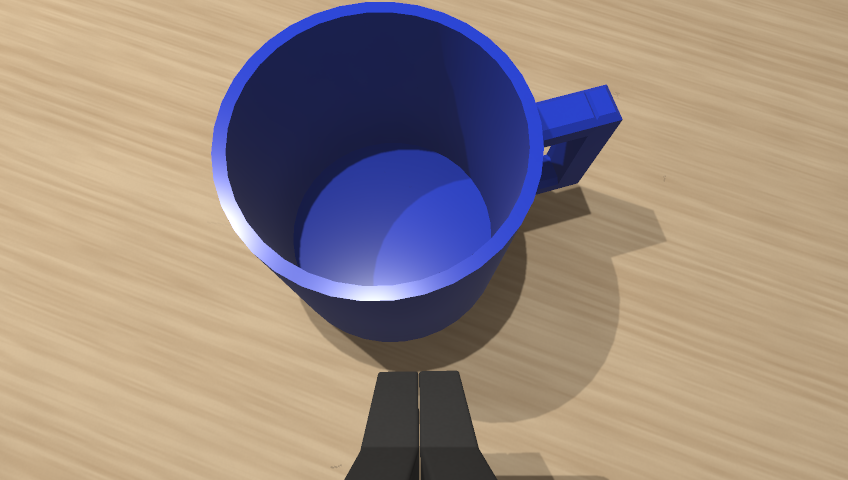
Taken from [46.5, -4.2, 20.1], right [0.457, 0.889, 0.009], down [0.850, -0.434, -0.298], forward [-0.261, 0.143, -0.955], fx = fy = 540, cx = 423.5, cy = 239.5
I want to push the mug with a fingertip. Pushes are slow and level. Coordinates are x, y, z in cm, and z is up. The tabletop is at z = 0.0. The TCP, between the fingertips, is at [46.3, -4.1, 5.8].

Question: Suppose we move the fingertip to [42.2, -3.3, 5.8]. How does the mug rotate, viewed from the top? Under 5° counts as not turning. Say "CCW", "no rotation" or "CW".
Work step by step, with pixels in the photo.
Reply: The push goes from [418, 398] to [377, 246].
In the photo, it goes mostly up.
The center of mass is at [405, 200]. Projected to the push's height, it's at [403, 167].
The push's line passes left of the center of mass.
Pushing up, left of the center of mass, turns it clockwise.
Answer: CW
